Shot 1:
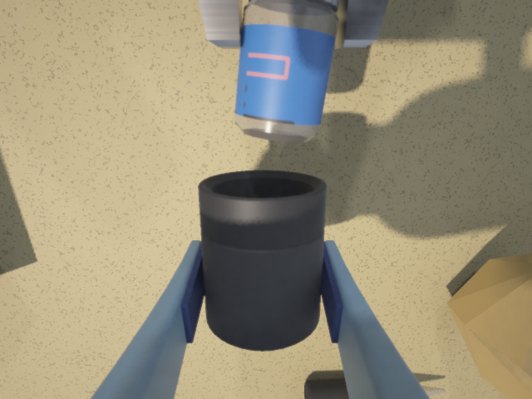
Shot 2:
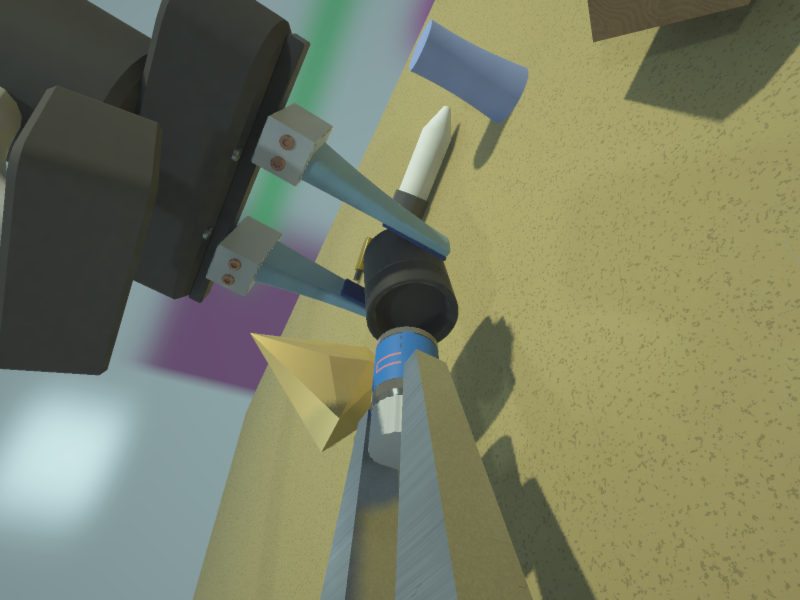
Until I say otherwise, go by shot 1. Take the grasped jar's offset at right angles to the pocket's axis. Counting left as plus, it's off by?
-3.4 mm

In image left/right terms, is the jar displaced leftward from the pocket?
No

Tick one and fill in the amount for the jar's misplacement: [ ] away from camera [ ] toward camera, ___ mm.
Toward camera, 2.1 mm

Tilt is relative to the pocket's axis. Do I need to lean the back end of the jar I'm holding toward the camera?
No.

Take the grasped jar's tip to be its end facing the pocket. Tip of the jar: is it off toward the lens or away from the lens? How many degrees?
Away from the lens, 4°

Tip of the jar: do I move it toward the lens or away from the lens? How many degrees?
Toward the lens, 4°

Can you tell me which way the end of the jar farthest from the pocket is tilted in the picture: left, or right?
Right

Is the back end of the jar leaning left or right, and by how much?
Right, 7°

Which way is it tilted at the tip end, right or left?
left
